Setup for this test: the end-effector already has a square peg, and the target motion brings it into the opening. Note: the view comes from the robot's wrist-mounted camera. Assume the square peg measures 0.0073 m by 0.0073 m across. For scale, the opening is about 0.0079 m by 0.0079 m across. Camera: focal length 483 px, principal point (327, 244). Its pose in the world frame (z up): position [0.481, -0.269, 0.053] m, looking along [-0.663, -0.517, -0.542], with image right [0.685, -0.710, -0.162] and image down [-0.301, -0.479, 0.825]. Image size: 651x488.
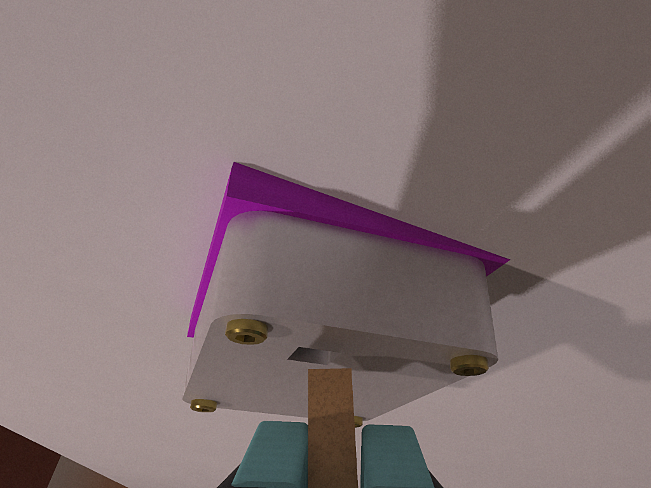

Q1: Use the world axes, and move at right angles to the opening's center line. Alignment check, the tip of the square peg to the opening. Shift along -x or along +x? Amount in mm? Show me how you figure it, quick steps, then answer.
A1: Move right ≈ -3.1 mm, along [0.67, -0.73, -0.13]
Move farther from the camera ≈ 0.5 mm, along [-0.74, -0.67, -0.04]
x: -3.1 × 0.67 + 0.5 × -0.74 = -2.4 mm
=> 2.4 mm -x
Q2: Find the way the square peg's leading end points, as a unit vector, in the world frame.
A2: [-0.20, 0.06, -0.98]
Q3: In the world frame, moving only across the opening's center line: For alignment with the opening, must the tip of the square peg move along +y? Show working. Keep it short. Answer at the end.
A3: Move right ≈ -3.1 mm, along [0.67, -0.73, -0.13]
Move farther from the camera ≈ 0.5 mm, along [-0.74, -0.67, -0.04]
y: -3.1 × -0.73 + 0.5 × -0.67 = 1.9 mm
=> yes
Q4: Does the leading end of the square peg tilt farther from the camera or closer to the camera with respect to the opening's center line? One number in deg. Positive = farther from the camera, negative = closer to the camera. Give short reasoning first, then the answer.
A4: If it were straight, the square peg would be seen about 75° from end-on
It's seen about 67° from end-on
Its back end leans 75 - 67 = 8° closer to the camera, so its leading end points farther from the camera
=> 8
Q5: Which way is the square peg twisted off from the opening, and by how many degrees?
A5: Counterclockwise, 20°
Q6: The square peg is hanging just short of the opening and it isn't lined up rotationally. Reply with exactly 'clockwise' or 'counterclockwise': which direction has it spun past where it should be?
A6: counterclockwise
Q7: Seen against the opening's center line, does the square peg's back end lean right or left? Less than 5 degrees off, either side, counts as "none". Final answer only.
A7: none
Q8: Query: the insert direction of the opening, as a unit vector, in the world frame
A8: [-0.06, 0.12, -0.99]
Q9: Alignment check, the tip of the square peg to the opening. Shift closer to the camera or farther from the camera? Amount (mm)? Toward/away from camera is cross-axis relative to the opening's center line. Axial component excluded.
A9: 0.5 mm farther
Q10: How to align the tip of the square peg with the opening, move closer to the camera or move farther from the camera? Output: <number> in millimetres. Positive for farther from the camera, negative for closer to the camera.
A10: 0.5
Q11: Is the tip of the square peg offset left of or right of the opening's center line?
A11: right
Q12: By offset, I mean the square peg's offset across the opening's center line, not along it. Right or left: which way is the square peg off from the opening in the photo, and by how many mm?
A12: Right, 3.1 mm
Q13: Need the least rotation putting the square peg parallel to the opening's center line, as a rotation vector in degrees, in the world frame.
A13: [3, -8, -1]
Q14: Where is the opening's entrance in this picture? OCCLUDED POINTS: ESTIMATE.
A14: (313, 356)
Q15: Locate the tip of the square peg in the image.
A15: (330, 377)
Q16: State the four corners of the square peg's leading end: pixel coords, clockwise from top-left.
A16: (308, 369), (351, 368), (350, 385), (310, 386)
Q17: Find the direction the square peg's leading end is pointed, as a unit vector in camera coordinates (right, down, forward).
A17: [-0.02, -0.78, 0.63]
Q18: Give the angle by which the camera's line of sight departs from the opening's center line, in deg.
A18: 72
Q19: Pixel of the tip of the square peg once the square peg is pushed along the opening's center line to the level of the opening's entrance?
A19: (330, 356)
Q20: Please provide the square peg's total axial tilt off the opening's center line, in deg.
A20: 9
